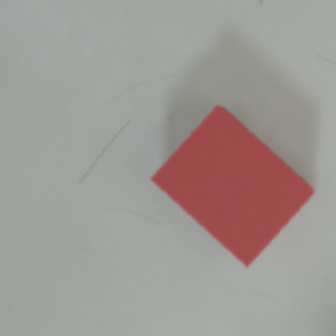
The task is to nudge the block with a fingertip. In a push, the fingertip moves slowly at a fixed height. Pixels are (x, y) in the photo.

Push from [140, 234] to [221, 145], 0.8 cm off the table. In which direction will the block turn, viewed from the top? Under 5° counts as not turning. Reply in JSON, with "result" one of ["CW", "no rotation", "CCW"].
{"result": "CW"}
